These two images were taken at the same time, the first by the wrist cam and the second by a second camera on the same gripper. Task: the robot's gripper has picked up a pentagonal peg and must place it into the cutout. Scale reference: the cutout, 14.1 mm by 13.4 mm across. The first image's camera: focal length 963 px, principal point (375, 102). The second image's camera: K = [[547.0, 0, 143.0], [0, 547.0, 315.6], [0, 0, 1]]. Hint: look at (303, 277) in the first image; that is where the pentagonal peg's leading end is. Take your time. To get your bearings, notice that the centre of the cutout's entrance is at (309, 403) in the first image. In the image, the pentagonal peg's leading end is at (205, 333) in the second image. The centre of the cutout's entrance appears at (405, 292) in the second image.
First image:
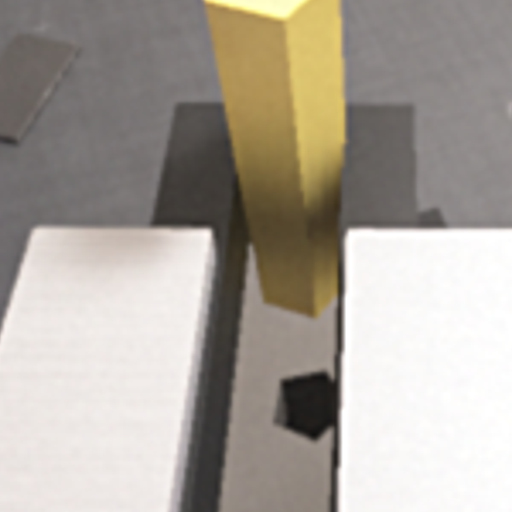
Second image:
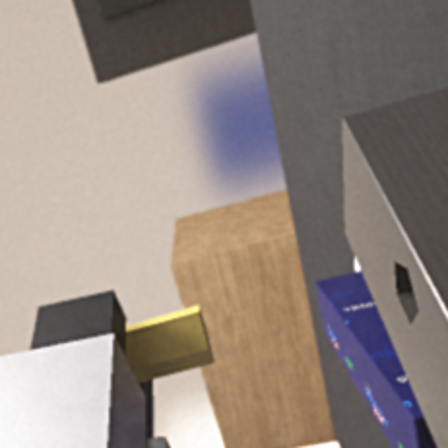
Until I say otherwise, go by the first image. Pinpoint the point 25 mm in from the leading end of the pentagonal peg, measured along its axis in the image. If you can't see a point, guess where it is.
(292, 183)
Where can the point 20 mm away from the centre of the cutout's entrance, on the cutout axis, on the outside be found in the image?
(303, 350)
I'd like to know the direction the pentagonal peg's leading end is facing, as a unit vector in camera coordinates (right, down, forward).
[0.00, 0.63, 0.77]
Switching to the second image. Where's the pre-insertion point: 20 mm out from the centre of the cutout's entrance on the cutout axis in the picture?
(308, 313)
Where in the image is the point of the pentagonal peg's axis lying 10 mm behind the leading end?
(162, 344)
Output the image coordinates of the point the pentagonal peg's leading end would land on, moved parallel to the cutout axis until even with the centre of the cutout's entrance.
(405, 287)
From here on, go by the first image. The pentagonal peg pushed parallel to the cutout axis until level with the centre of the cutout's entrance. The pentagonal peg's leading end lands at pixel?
(314, 402)
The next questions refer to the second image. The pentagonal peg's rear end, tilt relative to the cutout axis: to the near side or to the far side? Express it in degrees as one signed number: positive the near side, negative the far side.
2
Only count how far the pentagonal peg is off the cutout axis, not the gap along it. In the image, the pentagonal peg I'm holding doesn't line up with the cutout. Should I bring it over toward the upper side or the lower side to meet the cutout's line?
lower
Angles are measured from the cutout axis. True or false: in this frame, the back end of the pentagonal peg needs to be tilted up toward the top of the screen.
True
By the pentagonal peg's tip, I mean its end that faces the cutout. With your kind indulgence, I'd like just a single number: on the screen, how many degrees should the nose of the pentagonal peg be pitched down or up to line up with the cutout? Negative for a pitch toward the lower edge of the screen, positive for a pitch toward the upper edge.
-3°
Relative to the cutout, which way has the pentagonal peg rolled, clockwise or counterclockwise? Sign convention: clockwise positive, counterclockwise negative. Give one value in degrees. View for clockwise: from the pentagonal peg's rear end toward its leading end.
-5
